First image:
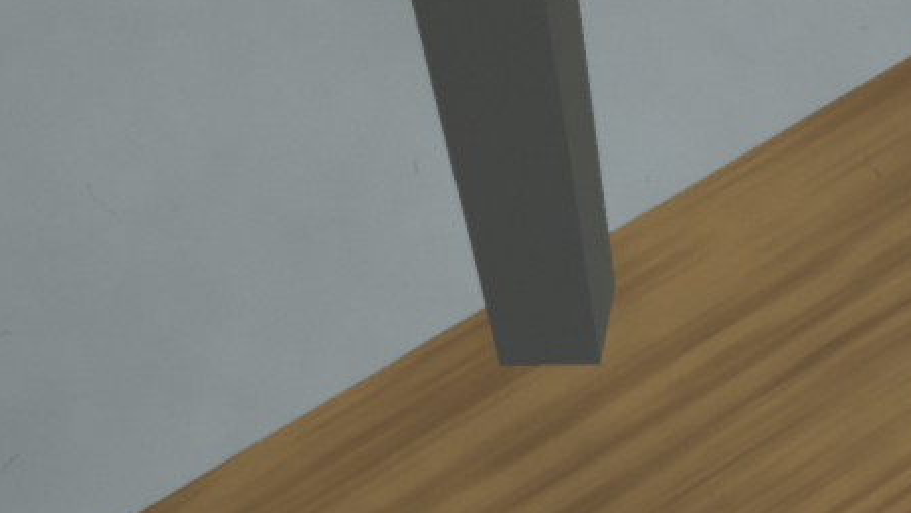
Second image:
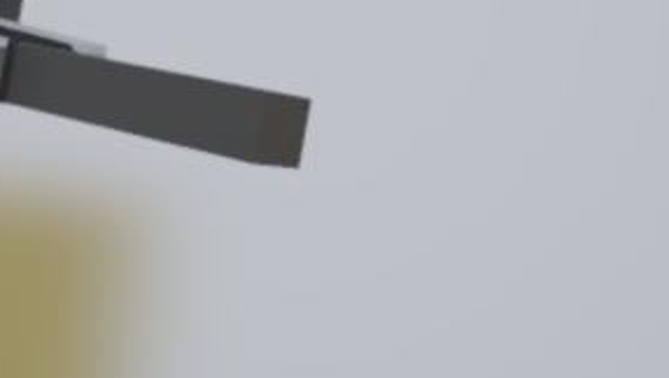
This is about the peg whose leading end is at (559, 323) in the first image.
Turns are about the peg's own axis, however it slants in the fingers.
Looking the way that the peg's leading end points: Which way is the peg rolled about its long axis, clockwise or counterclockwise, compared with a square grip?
counterclockwise
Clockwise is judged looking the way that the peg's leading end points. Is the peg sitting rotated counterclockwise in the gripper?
yes
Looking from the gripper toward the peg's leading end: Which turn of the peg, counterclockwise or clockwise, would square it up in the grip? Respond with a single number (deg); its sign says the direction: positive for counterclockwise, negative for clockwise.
-4
